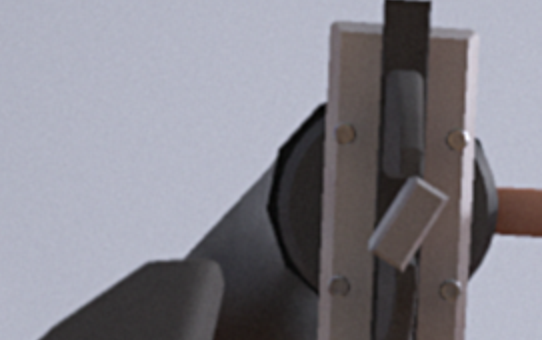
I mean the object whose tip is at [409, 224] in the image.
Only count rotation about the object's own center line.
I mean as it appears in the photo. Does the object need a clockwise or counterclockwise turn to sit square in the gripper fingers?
counterclockwise

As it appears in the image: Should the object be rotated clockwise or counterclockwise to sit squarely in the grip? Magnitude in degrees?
30 deg counterclockwise

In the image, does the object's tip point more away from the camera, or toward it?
toward
